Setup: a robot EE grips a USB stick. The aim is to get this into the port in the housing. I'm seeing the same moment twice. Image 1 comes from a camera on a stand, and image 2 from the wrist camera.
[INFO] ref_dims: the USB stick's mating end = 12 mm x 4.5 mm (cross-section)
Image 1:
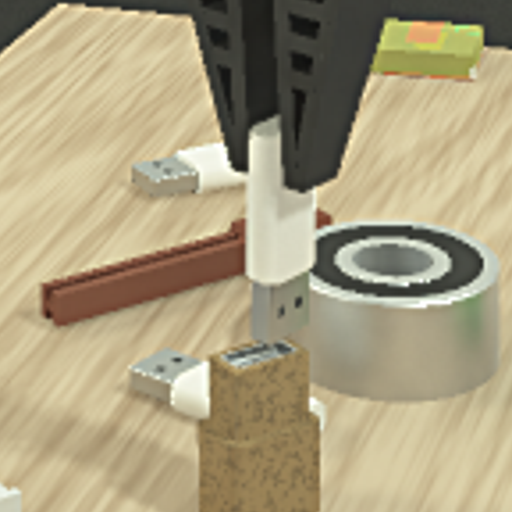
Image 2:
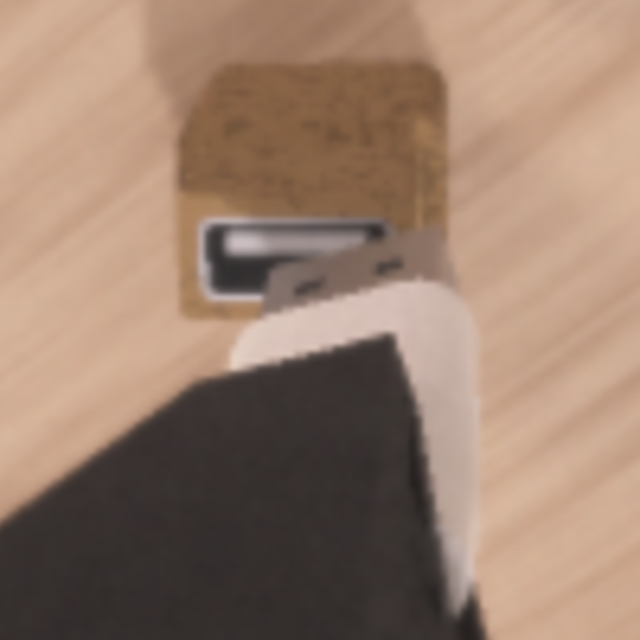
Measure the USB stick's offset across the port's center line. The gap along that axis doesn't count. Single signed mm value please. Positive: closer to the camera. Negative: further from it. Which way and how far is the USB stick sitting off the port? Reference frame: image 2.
1

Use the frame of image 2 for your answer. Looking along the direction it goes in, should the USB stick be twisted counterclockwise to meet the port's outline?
No.

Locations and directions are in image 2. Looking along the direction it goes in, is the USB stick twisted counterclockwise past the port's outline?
Yes.

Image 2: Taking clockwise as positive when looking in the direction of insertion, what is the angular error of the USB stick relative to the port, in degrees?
-16°

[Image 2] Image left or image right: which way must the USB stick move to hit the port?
Image left

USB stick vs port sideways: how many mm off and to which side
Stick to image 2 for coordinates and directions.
5 mm, right
